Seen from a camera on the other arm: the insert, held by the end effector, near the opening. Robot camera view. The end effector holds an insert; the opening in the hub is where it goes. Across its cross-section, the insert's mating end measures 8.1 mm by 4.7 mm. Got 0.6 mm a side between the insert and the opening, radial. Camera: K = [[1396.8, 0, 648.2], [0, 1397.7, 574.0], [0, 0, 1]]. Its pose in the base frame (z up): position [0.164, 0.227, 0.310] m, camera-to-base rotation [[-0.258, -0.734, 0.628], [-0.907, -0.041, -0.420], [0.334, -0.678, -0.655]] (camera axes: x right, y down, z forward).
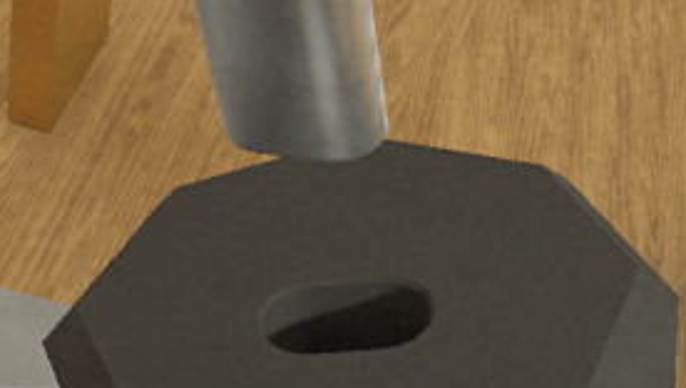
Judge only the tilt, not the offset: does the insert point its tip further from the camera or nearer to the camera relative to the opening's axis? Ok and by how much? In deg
0°
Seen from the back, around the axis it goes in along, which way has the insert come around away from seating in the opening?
Clockwise
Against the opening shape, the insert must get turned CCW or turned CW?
CCW
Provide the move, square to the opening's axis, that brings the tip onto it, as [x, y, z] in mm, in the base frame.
[0.0, -0.3, 0.1]
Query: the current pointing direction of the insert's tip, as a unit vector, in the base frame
[0.00, -0.33, -0.94]
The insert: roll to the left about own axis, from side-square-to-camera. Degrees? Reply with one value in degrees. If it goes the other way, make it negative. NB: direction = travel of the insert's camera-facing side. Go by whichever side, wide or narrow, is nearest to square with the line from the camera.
25
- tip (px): (306, 132)
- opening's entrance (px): (346, 313)
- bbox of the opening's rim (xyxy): [262, 279, 430, 350]
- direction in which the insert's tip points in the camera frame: [-0.02, 0.66, 0.75]
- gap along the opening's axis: 11.1 mm
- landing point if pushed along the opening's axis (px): (340, 314)
